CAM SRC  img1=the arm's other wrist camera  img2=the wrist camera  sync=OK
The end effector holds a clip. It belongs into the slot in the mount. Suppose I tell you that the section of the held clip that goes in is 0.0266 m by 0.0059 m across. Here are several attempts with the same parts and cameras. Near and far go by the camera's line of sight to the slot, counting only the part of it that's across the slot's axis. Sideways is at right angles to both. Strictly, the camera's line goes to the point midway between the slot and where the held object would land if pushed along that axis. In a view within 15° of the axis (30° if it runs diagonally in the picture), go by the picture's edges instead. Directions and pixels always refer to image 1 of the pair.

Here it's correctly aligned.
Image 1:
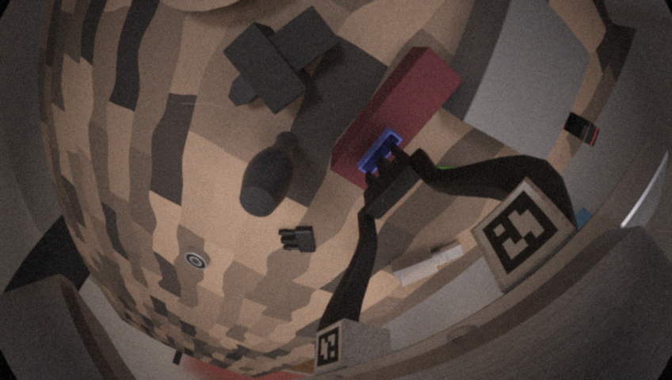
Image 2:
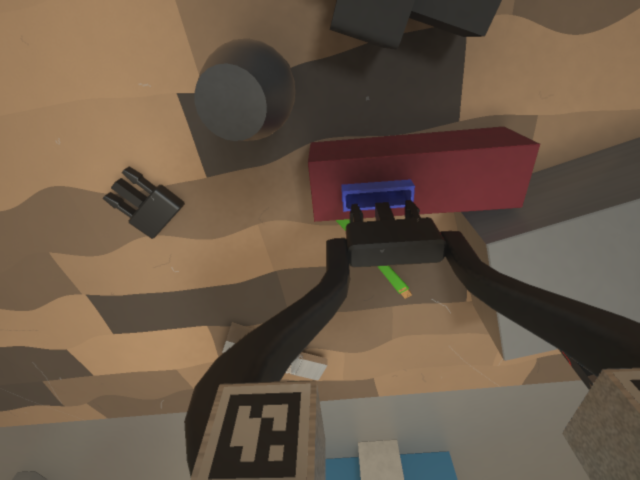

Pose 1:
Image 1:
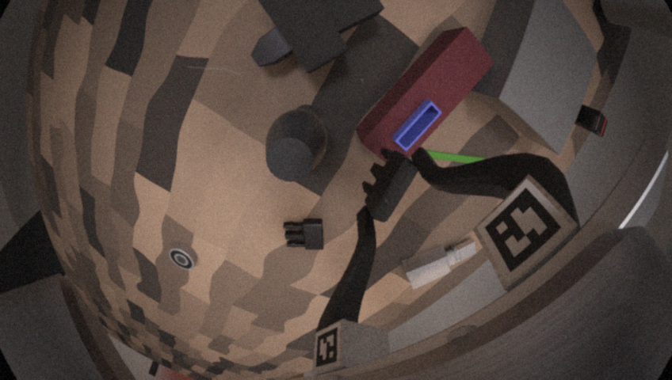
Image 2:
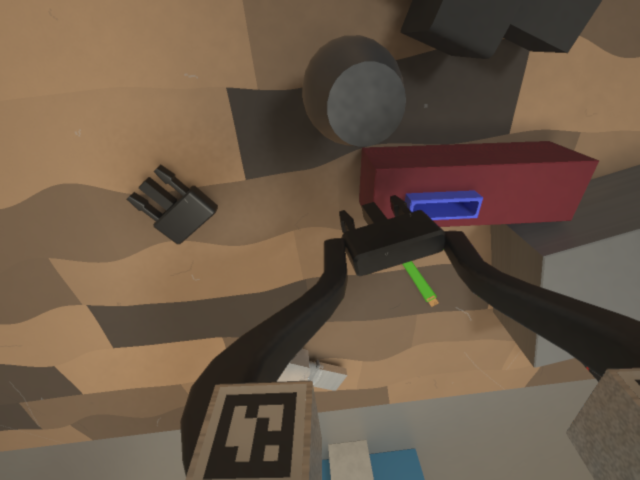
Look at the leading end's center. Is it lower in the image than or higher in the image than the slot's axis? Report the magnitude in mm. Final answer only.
lower, 24 mm

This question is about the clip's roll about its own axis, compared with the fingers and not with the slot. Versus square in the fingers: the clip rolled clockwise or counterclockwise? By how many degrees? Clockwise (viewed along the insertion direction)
counterclockwise, 7.8°
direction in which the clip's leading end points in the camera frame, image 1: [-0.11, -0.39, 0.91]

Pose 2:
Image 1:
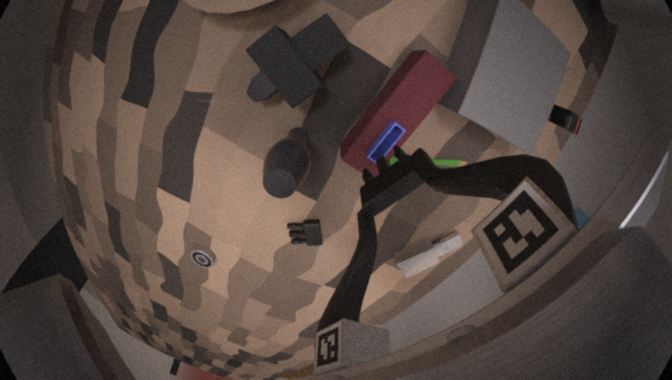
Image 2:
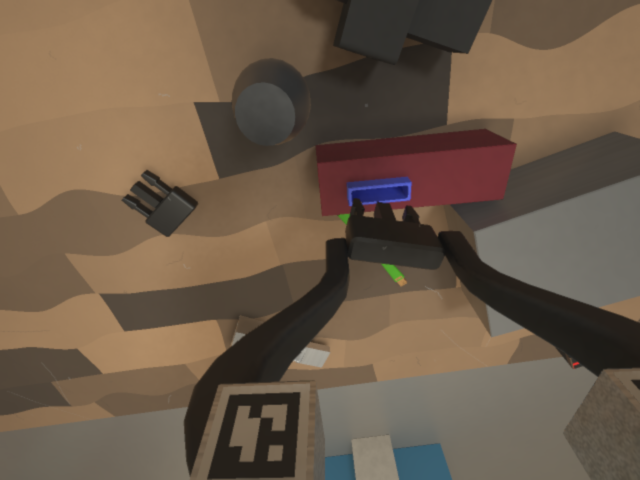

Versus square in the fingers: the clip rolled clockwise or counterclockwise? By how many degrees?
clockwise, 13.2°
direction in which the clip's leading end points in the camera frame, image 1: [0.01, -0.54, 0.84]
